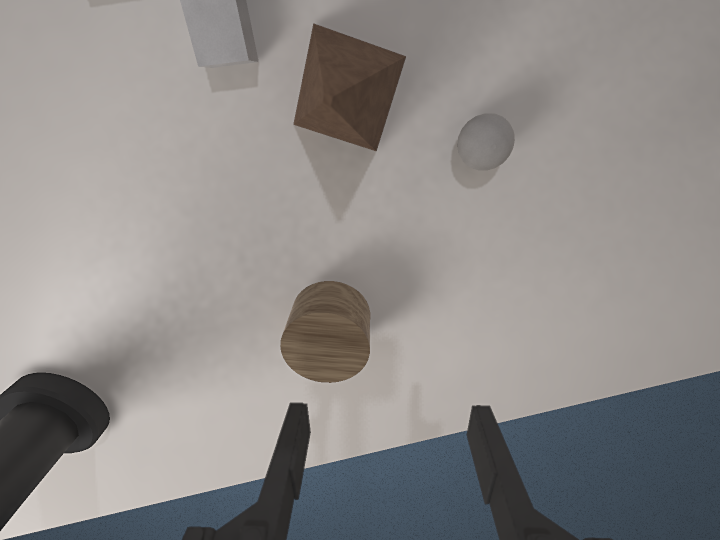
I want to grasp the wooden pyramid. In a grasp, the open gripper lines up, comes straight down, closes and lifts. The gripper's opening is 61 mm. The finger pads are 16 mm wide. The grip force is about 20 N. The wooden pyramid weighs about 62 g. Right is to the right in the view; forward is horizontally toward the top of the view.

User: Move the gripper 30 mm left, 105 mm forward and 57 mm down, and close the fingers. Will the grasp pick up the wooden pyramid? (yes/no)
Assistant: yes

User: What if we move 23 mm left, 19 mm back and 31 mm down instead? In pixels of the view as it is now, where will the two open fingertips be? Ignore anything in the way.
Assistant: [275, 390] and [400, 391]

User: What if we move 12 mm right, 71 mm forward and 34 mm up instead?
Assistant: [317, 318] and [619, 320]

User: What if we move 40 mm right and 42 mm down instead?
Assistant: [404, 347] and [531, 348]

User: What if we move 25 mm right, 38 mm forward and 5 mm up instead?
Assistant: [375, 350] and [568, 351]

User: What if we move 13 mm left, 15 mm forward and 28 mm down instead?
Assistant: [288, 339] and [428, 341]

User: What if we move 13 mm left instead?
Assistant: [276, 416] and [435, 419]

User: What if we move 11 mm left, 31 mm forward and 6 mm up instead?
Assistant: [268, 366] and [454, 368]

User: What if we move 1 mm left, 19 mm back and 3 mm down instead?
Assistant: [312, 441] and [459, 444]
